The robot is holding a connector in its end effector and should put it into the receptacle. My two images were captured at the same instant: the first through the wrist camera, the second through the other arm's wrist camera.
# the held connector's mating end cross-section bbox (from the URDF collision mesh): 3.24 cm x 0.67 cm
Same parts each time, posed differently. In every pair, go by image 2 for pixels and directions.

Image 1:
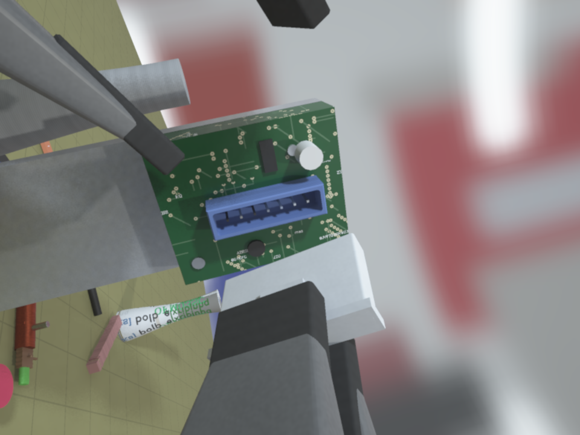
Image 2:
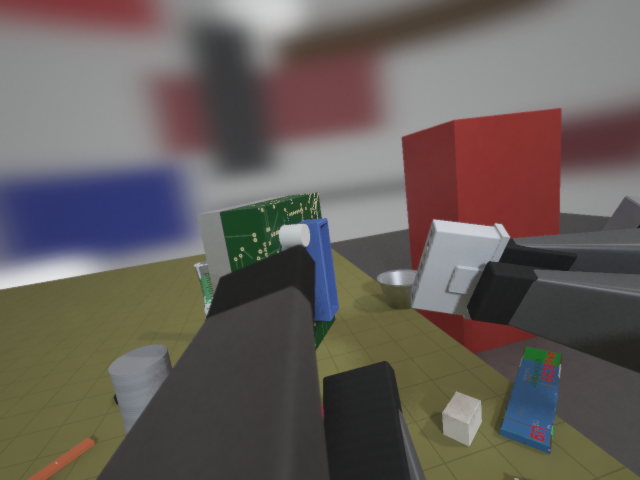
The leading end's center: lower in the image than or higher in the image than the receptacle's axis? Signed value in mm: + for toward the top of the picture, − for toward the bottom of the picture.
0.1
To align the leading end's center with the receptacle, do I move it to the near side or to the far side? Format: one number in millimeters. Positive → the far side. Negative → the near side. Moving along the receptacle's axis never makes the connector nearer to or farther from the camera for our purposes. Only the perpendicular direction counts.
0.0
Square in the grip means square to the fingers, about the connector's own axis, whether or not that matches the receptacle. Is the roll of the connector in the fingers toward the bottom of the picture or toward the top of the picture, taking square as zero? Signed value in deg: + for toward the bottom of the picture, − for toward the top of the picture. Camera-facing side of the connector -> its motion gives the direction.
0
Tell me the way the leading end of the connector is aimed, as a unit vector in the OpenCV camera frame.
[-0.99, -0.13, 0.09]

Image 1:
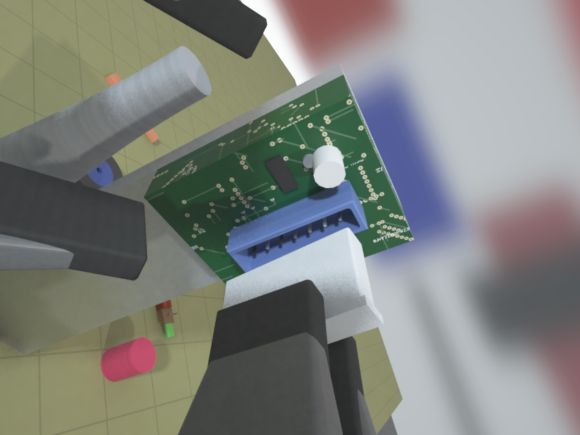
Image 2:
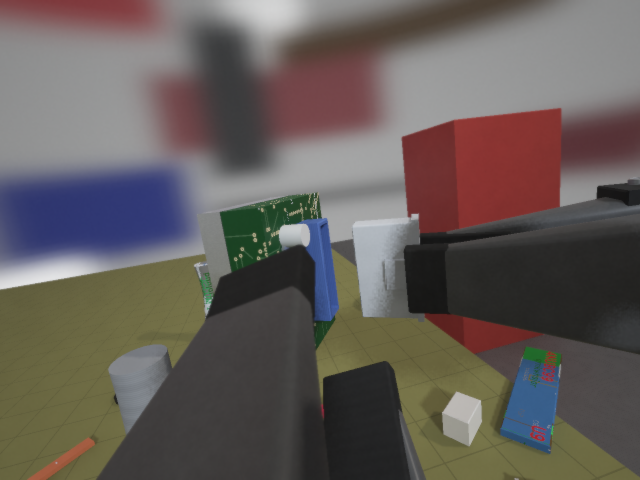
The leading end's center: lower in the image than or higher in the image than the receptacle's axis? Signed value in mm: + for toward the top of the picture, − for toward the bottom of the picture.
-0.6
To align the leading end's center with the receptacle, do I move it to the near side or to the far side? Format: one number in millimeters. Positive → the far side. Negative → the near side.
4.1
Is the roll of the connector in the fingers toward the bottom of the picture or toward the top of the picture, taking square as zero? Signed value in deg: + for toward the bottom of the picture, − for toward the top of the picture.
5
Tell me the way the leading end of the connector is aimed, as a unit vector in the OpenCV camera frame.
[-0.95, 0.05, 0.32]

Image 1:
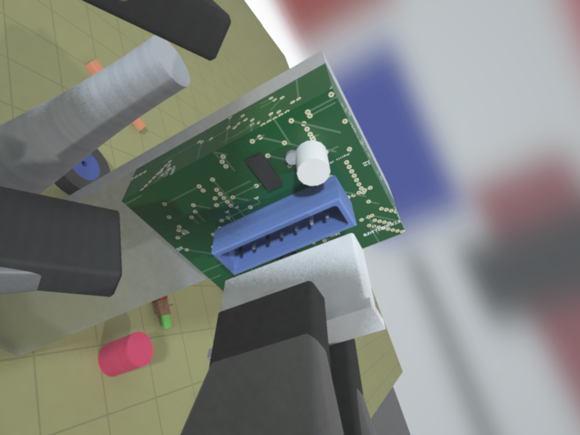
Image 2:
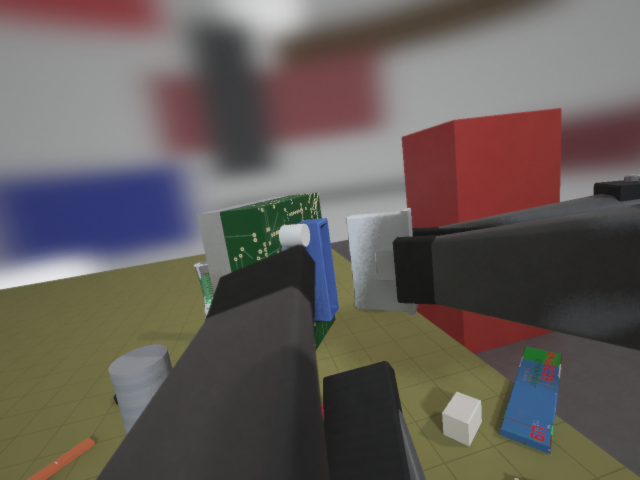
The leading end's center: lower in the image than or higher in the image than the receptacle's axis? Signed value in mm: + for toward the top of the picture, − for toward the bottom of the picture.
2.3
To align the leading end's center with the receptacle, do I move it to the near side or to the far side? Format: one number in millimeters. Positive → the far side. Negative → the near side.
0.6
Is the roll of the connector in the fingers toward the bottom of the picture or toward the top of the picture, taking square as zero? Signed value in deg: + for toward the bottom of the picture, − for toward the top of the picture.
0
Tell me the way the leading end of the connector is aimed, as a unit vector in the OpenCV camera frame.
[-0.91, 0.04, 0.42]

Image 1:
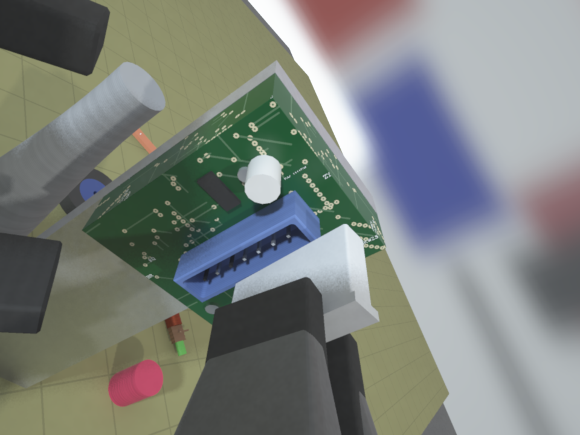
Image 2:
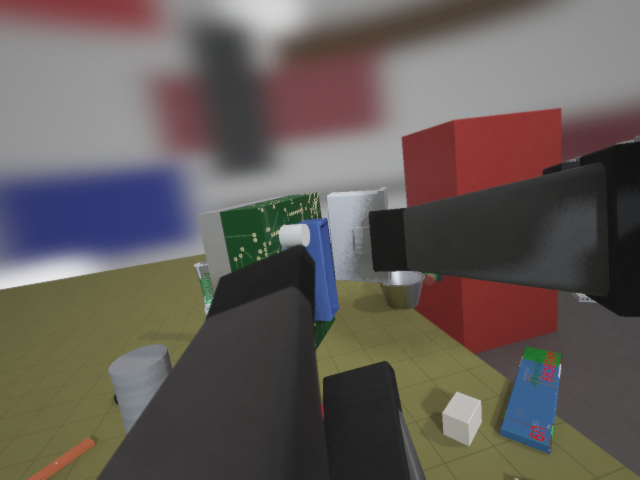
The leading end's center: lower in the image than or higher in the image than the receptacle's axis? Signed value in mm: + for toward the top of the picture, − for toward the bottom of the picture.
11.5
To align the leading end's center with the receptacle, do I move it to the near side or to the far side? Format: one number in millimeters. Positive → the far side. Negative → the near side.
-2.9
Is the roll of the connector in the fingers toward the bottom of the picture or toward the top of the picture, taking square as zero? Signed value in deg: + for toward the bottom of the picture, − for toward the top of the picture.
12
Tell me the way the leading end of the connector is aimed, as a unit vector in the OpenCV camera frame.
[-0.93, 0.00, 0.35]
